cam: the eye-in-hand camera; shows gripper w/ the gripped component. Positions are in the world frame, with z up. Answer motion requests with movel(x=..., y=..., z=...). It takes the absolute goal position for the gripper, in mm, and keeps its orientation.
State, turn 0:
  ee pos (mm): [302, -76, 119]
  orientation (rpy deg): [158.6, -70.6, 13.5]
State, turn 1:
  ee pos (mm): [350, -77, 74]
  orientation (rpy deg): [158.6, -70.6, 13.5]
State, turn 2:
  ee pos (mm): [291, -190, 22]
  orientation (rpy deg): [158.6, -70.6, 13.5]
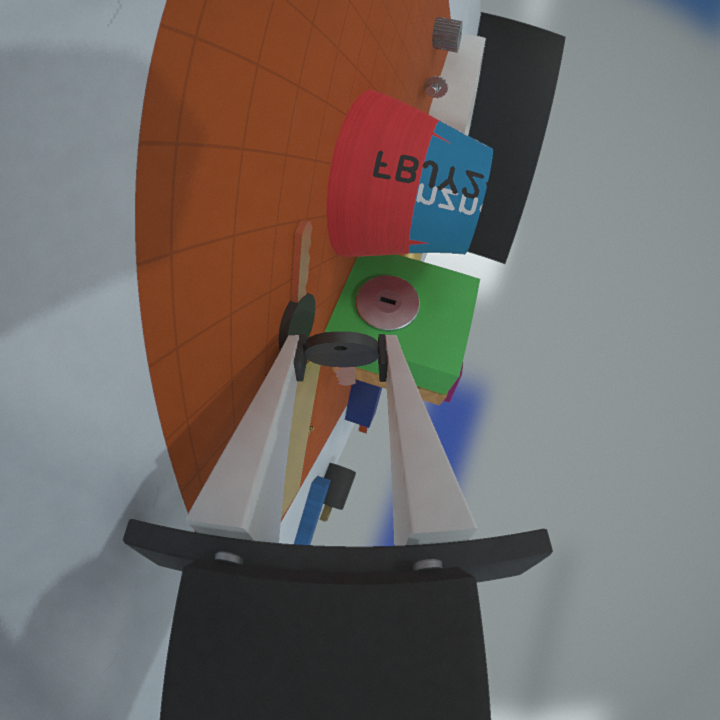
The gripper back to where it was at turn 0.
movel(x=302, y=-76, z=119)
